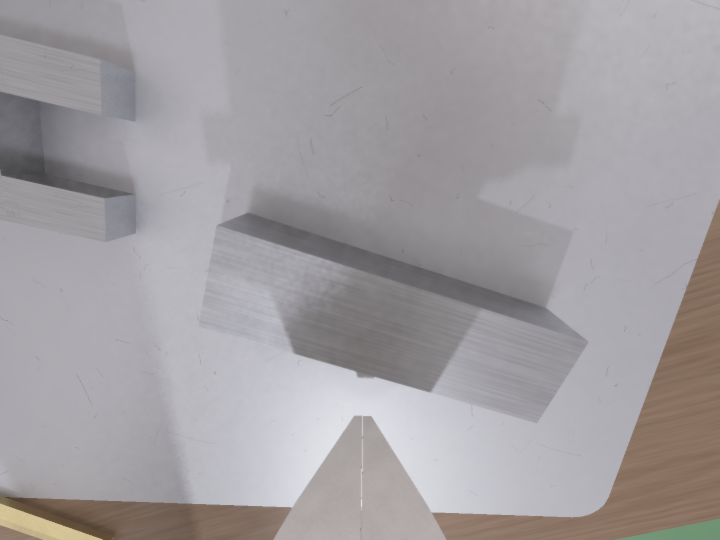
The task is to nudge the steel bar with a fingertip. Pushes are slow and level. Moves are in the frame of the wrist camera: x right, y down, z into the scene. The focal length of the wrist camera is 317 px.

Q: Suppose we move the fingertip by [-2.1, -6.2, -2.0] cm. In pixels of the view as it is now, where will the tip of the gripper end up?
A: [302, 272]

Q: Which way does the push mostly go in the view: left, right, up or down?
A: up

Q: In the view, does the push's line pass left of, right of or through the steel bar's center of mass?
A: Left of it

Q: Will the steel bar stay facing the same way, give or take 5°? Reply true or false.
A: false

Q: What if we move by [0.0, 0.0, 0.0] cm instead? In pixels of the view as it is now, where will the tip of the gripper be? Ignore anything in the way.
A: [362, 425]
